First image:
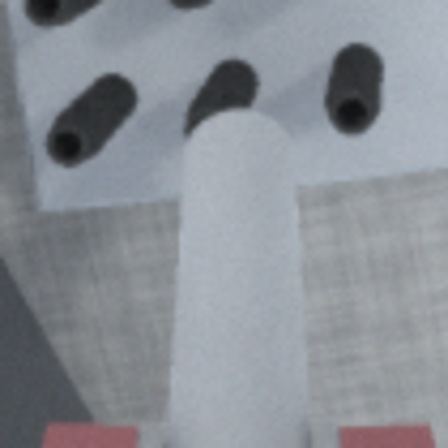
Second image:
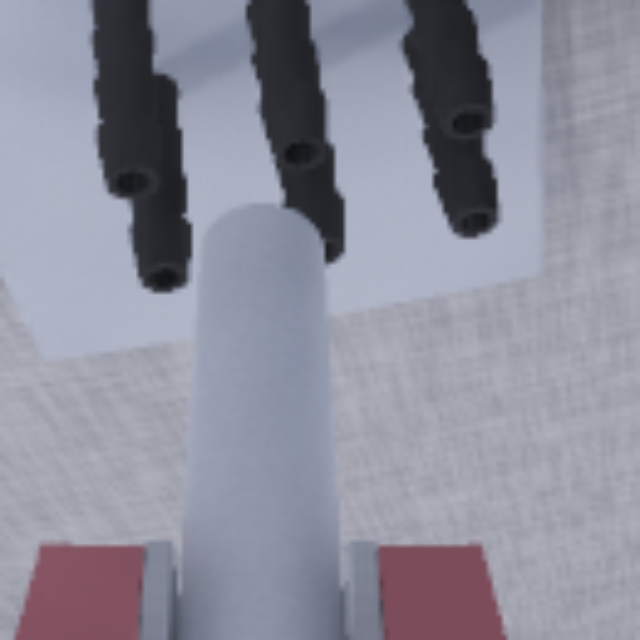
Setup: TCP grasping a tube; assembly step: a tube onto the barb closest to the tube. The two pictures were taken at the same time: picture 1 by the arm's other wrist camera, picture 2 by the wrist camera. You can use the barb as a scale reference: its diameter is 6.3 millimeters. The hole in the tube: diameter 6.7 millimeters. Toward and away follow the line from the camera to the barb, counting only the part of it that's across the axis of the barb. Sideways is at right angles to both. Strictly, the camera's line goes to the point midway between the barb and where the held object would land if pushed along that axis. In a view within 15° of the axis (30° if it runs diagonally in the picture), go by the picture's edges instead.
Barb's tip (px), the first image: [207, 130]
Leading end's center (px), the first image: [239, 154]
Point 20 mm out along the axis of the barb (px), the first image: [178, 181]
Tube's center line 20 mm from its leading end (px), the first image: [239, 285]
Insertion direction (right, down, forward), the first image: [0.13, -0.05, 0.99]
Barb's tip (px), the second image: [300, 153]
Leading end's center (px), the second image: [262, 254]
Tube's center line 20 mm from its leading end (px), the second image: [261, 406]
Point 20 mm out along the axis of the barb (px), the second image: [330, 341]
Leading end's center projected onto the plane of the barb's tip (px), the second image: [249, 159]
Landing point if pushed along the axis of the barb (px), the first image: [250, 129]
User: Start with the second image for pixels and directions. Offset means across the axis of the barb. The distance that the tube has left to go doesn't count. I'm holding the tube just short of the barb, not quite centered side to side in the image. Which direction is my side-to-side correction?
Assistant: Rightward.
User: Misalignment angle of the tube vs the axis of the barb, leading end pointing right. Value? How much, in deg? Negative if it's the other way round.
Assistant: 4
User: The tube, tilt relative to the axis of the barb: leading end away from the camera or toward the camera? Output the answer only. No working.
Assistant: Away
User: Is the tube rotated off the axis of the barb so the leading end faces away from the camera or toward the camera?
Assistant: Away
